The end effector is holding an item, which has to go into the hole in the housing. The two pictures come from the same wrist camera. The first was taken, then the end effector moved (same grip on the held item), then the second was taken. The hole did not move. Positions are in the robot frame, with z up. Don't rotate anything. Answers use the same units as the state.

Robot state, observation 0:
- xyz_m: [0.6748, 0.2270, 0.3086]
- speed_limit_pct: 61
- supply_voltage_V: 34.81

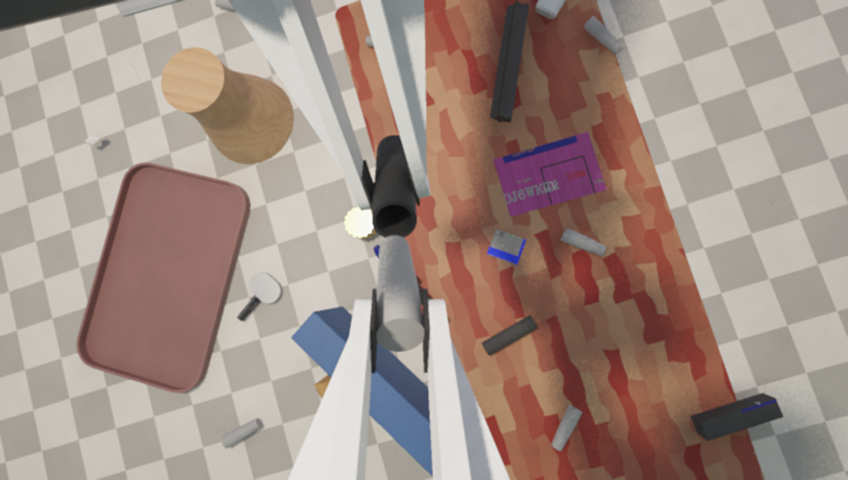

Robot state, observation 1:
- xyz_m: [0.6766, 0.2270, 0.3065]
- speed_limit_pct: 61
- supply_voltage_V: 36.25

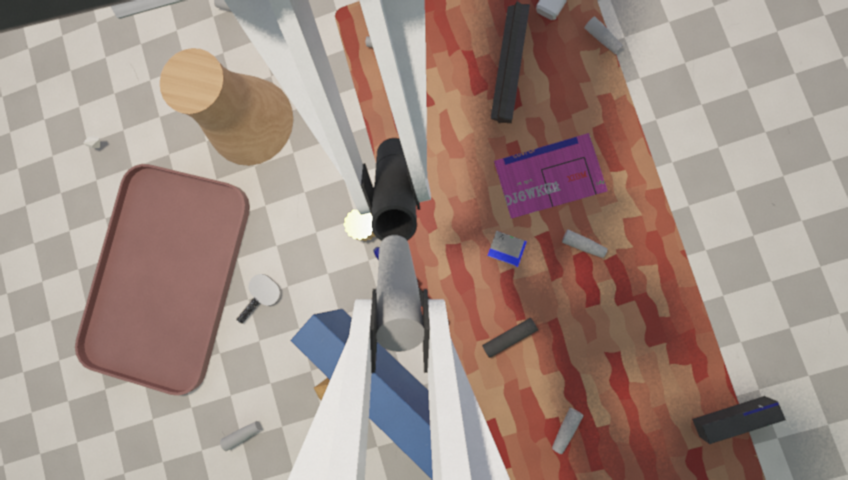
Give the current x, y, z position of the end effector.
[0.6766, 0.2270, 0.3065]
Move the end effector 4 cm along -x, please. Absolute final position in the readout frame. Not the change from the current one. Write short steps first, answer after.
Now at [0.6766, 0.2270, 0.3065]
Move by [-0.0400, 0.0000, 0.0000]
x: 0.6766 - 0.0400 = 0.6366
y: 0.2270 + 0.0000 = 0.2270
z: 0.3065 + 0.0000 = 0.3065
So: [0.6366, 0.2270, 0.3065]
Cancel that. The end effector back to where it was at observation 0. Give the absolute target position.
[0.6748, 0.2270, 0.3086]
